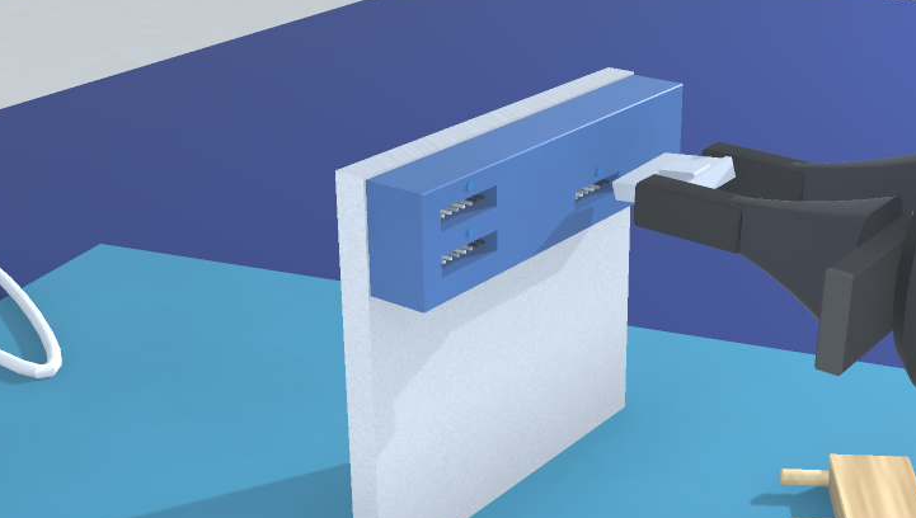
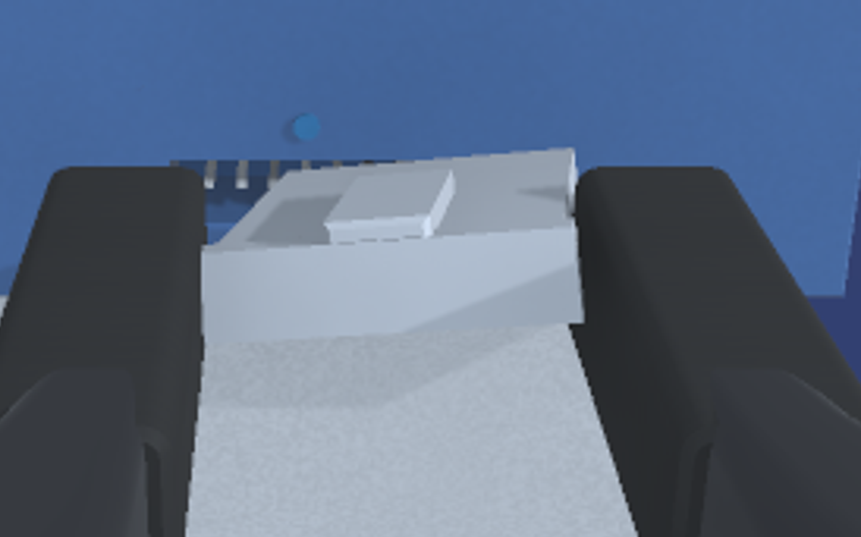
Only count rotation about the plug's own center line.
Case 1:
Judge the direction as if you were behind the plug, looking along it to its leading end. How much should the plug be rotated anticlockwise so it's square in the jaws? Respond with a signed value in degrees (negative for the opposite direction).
-8

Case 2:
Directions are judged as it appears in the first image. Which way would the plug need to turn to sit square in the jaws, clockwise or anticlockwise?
clockwise

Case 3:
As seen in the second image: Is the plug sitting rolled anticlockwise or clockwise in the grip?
anticlockwise

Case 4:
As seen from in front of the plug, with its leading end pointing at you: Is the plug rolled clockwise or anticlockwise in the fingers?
clockwise

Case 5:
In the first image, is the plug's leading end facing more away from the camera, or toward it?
away
